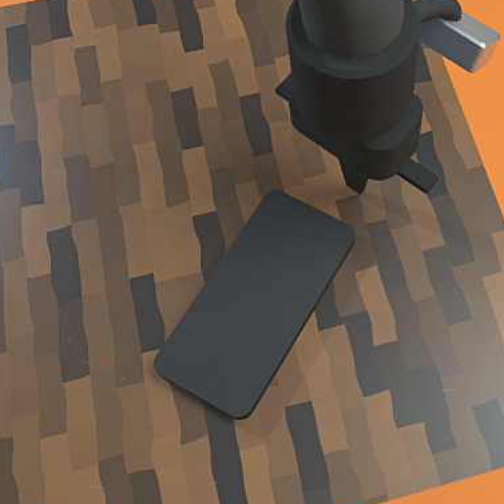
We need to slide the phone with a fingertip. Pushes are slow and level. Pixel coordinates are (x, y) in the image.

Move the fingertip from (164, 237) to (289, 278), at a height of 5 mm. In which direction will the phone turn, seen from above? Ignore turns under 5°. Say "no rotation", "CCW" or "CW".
CW

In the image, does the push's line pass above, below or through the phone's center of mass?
Above it

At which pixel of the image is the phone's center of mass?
(259, 298)
